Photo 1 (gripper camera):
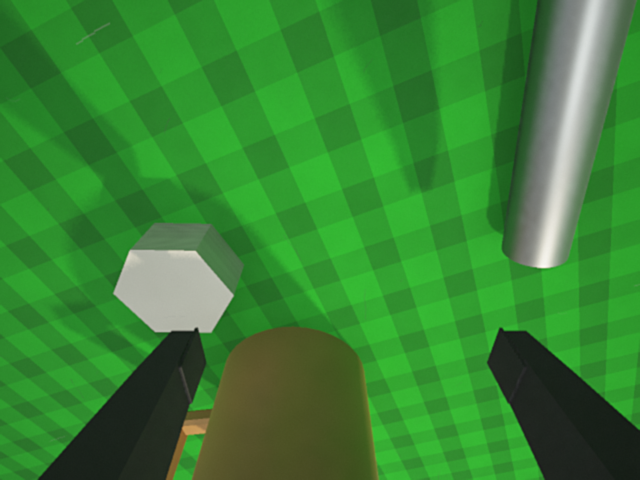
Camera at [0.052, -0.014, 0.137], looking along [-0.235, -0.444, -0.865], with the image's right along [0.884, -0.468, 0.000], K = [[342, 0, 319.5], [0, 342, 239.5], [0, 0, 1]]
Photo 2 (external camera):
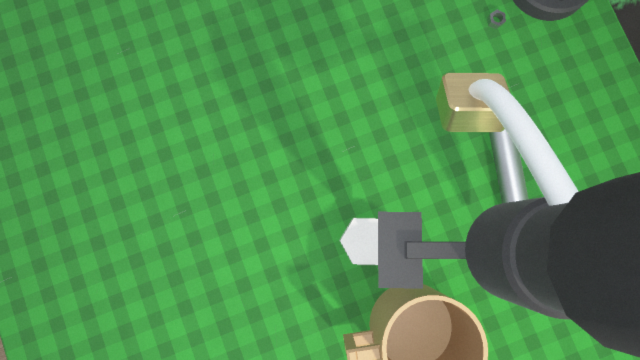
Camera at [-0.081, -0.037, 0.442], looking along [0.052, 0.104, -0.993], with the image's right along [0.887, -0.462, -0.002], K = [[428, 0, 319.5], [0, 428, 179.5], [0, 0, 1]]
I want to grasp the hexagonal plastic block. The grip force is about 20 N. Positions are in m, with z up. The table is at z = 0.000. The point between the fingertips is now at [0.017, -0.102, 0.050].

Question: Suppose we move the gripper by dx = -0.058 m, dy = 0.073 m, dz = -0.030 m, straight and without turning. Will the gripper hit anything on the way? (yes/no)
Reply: no
